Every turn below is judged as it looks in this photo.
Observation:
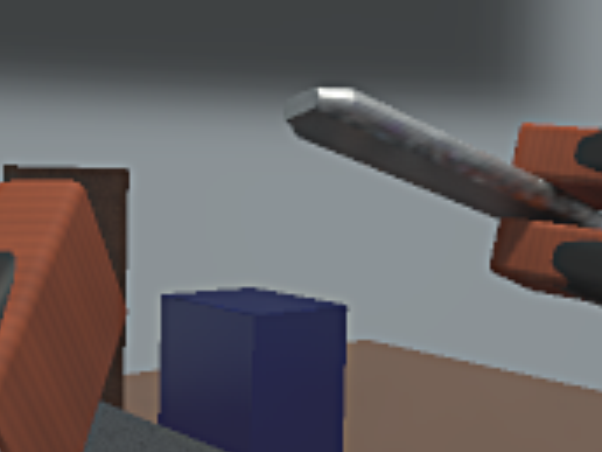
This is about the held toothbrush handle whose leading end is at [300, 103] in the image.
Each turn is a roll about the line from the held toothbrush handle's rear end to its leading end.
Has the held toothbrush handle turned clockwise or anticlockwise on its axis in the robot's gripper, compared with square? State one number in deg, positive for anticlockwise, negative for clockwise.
16
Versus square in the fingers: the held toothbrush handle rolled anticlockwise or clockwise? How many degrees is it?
16° anticlockwise
